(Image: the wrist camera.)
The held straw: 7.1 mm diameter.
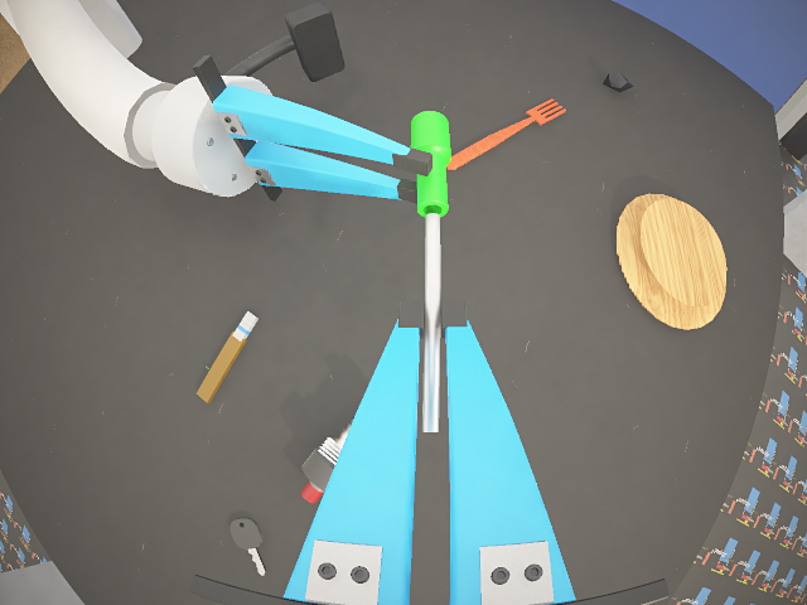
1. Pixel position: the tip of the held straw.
[432, 216]
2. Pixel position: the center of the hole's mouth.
[432, 210]
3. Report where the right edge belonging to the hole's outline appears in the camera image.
[442, 210]
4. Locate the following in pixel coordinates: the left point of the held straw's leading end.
[425, 216]
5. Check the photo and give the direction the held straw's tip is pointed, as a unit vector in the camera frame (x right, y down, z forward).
[0.03, -0.97, 0.26]
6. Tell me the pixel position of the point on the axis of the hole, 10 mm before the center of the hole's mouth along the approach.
[433, 228]
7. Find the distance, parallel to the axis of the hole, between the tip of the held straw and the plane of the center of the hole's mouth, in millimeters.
0.5 mm
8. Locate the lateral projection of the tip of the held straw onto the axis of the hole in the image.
[432, 211]
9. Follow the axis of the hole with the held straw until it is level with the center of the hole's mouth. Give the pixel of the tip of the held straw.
[432, 215]
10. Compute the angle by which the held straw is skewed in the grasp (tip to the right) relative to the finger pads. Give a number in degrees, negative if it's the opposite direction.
1
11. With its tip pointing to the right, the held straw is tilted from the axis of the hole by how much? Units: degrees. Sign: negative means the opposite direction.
1
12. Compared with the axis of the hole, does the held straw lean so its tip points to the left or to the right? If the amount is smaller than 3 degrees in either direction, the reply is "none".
none
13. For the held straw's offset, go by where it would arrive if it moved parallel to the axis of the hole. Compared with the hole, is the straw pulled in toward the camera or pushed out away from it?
Pushed out
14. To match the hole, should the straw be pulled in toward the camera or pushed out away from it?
Pulled in
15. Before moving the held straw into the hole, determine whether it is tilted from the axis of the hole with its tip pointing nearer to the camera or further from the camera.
nearer
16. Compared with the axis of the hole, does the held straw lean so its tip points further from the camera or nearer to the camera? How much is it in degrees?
6 degrees nearer
